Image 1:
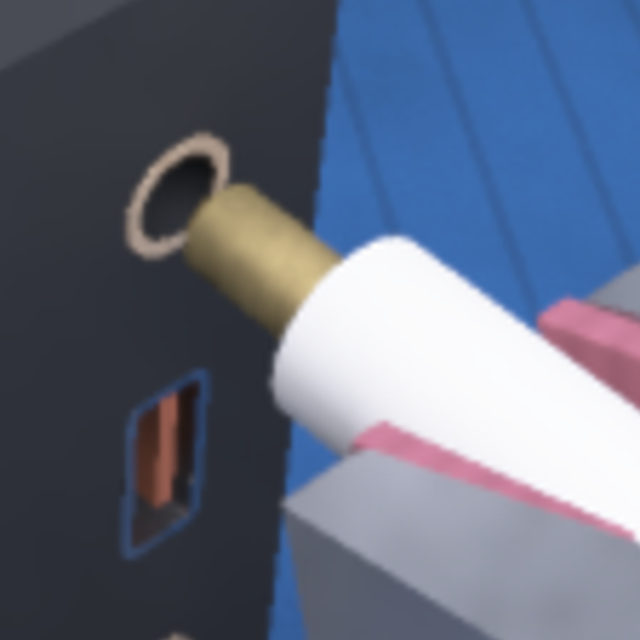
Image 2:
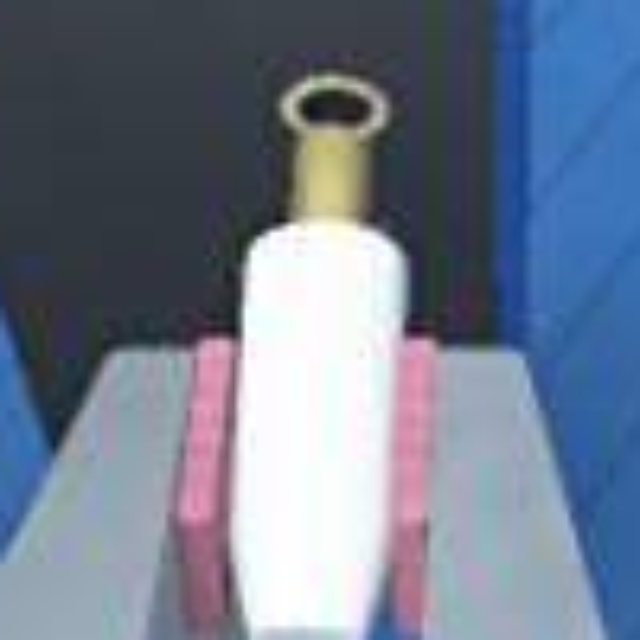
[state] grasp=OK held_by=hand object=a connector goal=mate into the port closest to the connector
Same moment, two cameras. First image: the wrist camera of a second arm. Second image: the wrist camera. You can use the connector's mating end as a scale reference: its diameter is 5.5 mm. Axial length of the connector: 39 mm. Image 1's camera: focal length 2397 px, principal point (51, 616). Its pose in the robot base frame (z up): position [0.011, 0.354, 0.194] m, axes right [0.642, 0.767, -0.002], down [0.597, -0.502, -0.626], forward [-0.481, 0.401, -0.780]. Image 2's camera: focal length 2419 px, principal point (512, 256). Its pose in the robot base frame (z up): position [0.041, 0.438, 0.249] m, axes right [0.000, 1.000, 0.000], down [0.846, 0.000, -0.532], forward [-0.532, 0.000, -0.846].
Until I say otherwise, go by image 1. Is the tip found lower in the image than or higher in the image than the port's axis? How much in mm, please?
higher, 0.1 mm
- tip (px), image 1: (211, 220)
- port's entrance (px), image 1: (178, 197)
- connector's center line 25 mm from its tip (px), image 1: (542, 480)
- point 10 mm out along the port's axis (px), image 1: (301, 292)
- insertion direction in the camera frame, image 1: [-0.64, -0.60, 0.48]
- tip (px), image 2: (334, 138)
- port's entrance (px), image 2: (335, 109)
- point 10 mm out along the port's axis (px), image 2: (329, 223)
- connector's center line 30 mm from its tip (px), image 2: (313, 511)
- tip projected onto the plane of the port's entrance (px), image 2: (336, 108)
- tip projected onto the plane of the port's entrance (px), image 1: (179, 195)
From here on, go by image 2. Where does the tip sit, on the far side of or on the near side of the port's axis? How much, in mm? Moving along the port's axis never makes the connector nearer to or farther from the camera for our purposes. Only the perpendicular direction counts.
near side, 0.1 mm
